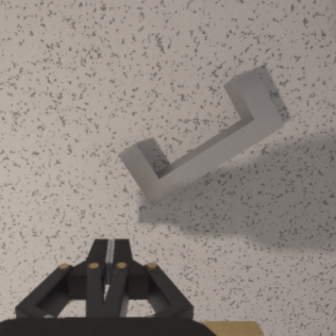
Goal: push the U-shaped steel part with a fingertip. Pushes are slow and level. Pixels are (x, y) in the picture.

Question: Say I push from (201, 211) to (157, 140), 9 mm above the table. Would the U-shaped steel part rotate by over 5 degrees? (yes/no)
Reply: yes
